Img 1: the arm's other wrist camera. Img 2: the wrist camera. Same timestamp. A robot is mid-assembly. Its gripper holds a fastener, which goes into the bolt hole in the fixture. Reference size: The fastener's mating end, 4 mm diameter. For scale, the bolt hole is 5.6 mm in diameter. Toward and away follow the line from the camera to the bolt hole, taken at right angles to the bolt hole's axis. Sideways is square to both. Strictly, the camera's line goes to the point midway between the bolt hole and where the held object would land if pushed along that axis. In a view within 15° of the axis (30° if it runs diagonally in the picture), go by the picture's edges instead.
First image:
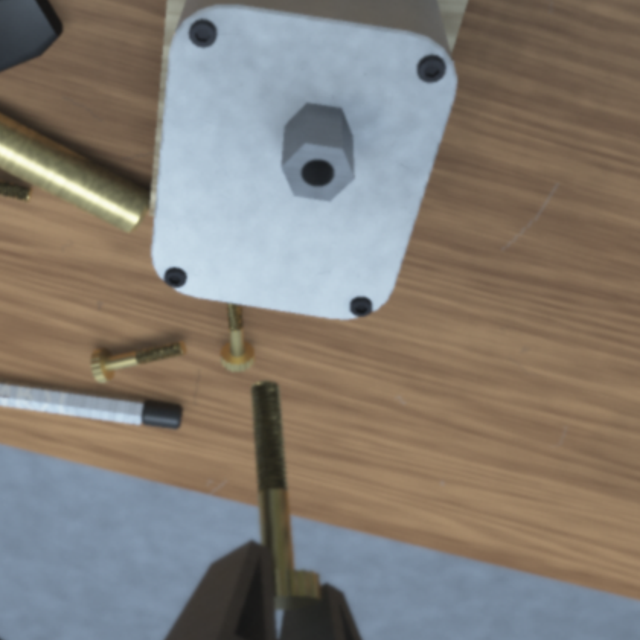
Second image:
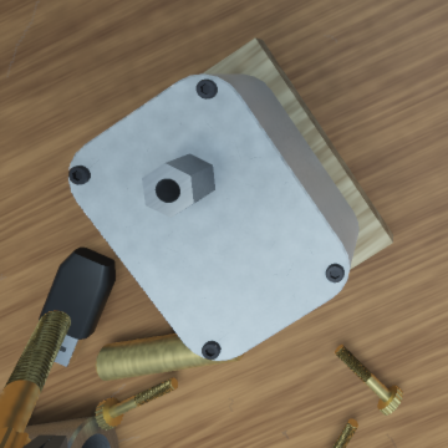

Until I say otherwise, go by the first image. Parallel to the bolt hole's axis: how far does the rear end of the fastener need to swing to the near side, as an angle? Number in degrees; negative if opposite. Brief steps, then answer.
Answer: If it were straight, the fastener would be seen about 48° from end-on
It's seen about 68° from end-on
Its rear end leans 68 - 48 = 20° to the far side, so its tip points to the near side
Final answer: 20
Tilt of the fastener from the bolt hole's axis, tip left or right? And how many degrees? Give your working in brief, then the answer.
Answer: Tip at (264, 385)
20 mm back along its center line: (276, 542)
If it were straight, that would be at (254, 517)
The difference has a component of 23.0 px right
At about 8.5 px/mm, that's 23.0 / 8.5 = 2.7 mm
Its rear end leans asin(2.7 / 20) = 8° that way, so its tip points left
Final answer: 8 degrees left
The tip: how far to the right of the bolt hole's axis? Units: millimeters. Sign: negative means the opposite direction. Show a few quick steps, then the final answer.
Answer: Tip at (264, 385), bolt hole at (317, 173)
Gap along the axis ≈ 39.2 mm
Pushed straight in, it lands at (279, 211)
Its miss has a component of 36.7 px left
Scale that way ≈ 5.96 px/mm
Offset = 36.7 / 5.96 = 6.2 mm
Final answer: -6.2
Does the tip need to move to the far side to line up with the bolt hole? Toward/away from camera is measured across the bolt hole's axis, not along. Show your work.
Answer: The first image: tip at (264, 385), bolt hole at (317, 173)
The second image: tip at (55, 321), bolt hole at (167, 190)
Let g be the gap along the axis, d the offset away from the first image's camera, and s the offset to the right in the first image
s ≈ -6.2 mm
In the first image it looks 28.6 mm out along the axis: 0.56 g + 0.83 d + 0.03 s = 28.6
In the second image it looks 9.6 mm across the axis (down is positive): 0.97 d - 0.24 s = 9.6
Solving: g = 39.0 mm, d = 8.4 mm
Final answer: no
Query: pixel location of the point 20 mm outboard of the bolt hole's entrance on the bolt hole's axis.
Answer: (316, 249)
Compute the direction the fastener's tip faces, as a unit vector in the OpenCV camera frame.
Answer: [-0.05, -0.82, 0.57]
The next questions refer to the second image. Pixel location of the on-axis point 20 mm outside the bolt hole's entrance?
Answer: (117, 215)
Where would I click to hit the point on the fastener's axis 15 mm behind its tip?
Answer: (18, 398)
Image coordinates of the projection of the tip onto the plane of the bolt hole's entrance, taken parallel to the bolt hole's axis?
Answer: (174, 236)
